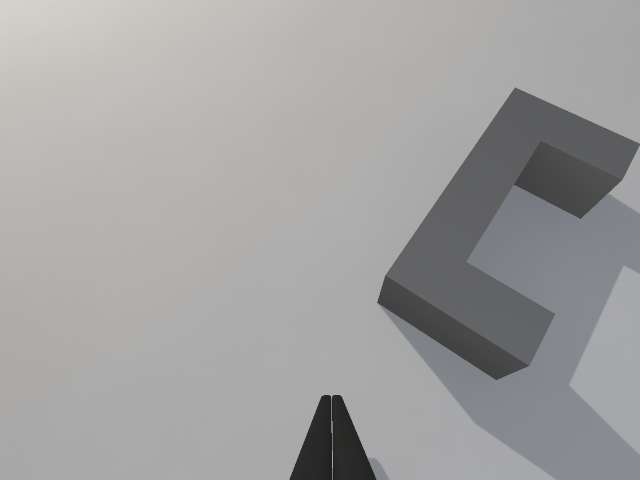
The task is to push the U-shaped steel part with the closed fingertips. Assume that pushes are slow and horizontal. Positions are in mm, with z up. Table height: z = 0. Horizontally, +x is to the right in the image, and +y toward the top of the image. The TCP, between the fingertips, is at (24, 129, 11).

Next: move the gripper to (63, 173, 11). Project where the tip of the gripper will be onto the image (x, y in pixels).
(436, 272)

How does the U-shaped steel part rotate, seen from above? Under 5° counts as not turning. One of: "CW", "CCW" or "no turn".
no turn
